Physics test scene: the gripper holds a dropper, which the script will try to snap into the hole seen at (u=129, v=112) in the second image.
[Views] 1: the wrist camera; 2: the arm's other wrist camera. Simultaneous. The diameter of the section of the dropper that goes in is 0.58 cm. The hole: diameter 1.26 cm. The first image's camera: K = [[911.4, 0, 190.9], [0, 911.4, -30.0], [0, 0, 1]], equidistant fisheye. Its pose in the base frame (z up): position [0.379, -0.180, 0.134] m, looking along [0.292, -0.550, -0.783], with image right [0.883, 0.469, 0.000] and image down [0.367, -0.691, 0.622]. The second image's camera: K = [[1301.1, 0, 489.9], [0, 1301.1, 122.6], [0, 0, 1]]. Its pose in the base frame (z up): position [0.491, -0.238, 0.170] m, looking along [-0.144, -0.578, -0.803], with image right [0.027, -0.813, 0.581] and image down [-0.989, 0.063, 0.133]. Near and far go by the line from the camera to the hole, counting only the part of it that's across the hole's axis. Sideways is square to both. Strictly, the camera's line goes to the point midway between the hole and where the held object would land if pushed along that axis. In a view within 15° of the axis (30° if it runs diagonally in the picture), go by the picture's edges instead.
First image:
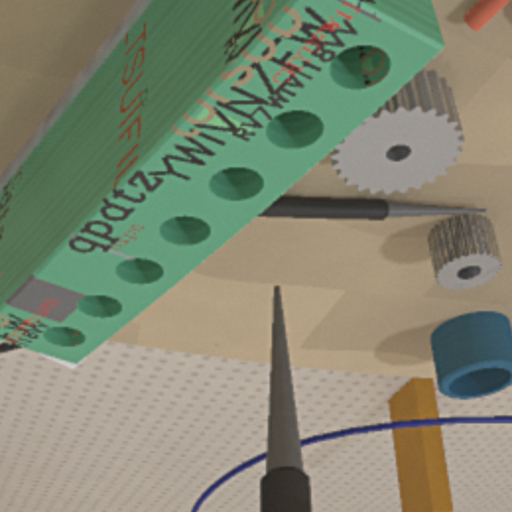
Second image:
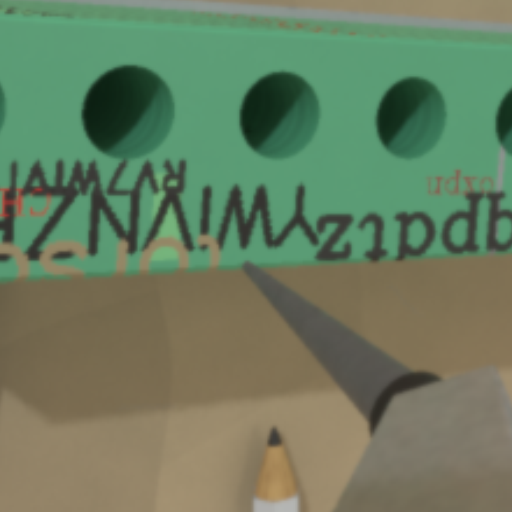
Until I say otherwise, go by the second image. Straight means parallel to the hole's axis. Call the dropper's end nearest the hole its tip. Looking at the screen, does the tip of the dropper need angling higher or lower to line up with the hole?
Lower
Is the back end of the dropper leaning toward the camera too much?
Yes
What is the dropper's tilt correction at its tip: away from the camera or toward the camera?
The tip needs 3° toward the camera.
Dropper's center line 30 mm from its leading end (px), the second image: (368, 376)
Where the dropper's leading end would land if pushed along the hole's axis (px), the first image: (263, 104)
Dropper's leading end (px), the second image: (247, 266)
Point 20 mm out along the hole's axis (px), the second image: (189, 133)
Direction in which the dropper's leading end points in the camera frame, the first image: [0.03, -0.52, 0.85]
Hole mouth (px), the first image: (294, 130)
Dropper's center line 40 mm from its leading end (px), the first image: (285, 491)
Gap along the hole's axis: 44.4 mm
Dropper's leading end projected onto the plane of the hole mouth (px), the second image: (101, 191)
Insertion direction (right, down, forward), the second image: [-0.58, -0.13, 0.80]
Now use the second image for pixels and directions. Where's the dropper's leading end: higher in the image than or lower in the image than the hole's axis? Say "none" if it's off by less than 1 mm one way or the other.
Lower
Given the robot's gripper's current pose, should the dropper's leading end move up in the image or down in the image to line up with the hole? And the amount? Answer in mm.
Up, 10.9 mm
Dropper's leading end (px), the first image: (276, 287)
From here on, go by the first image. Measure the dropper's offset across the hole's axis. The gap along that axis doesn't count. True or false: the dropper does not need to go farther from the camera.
False
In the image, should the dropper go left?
No
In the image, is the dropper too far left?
Yes
